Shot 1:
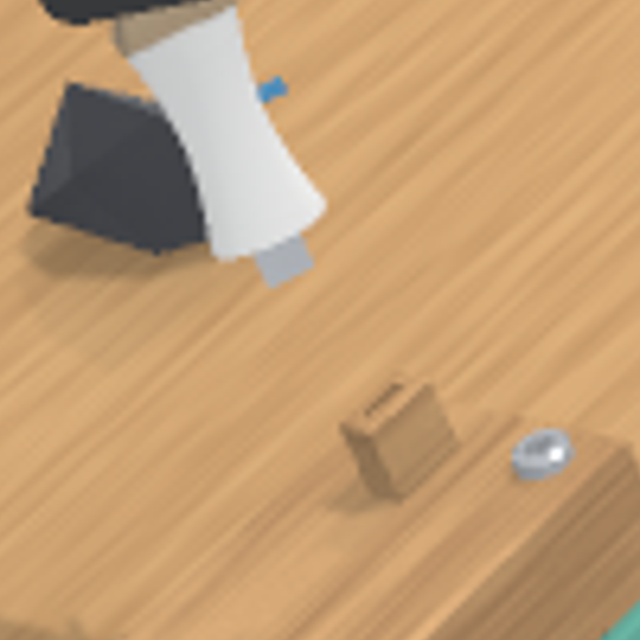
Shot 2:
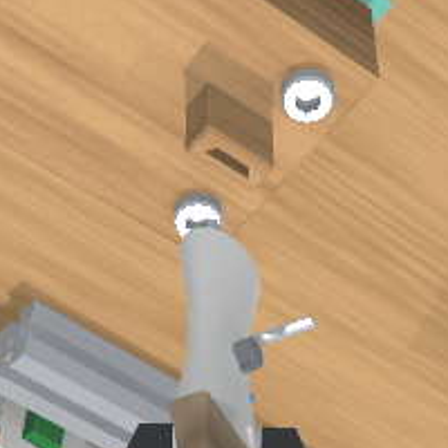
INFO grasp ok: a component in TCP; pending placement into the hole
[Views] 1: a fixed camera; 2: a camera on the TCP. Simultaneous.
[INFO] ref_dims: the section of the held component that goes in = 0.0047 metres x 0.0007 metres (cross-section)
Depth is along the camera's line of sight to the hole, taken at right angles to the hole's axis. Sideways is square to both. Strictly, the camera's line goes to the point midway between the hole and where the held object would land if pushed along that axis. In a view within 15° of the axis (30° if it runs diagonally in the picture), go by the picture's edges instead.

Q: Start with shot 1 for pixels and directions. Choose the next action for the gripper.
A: Turn the component 27° anticlockwise, as seen from its back end. Move the component 3 mm to the right. Then push it straight in.
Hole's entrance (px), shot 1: (382, 399)
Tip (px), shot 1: (290, 276)
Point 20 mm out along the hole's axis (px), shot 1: (296, 218)
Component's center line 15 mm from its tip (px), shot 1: (228, 137)
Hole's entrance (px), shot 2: (229, 161)
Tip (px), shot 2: (221, 233)
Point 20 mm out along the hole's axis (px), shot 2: (231, 286)
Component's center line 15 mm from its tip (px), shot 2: (218, 340)
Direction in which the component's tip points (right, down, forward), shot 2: [0.01, -0.78, 0.63]
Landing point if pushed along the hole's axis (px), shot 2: (220, 141)
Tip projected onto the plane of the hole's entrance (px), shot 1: (355, 411)
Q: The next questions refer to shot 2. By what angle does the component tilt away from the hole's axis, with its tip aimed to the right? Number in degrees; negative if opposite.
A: 1
